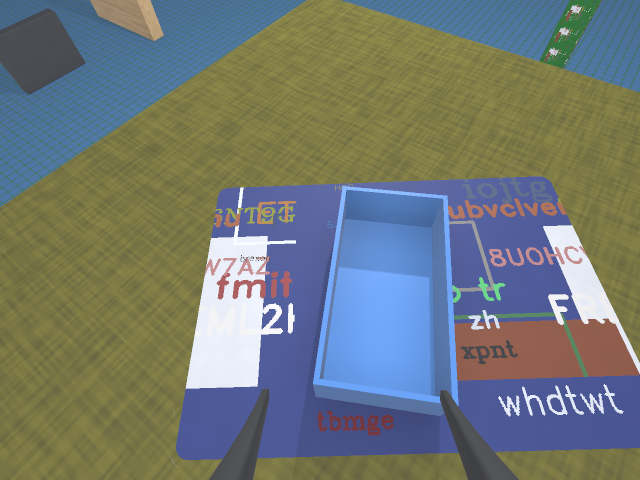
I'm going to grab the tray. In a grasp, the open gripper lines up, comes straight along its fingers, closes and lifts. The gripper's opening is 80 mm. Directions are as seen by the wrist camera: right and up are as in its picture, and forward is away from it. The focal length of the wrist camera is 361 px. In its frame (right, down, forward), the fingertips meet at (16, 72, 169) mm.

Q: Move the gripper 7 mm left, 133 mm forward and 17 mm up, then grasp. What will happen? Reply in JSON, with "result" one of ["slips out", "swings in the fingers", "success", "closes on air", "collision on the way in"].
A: {"result": "success"}
